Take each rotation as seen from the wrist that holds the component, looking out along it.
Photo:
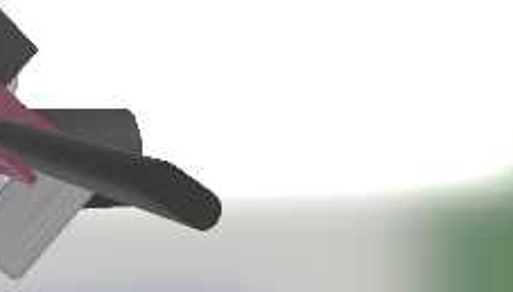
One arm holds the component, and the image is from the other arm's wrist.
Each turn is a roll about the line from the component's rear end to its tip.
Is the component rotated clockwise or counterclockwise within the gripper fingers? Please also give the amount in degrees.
11° clockwise
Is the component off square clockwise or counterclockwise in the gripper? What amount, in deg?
11° clockwise
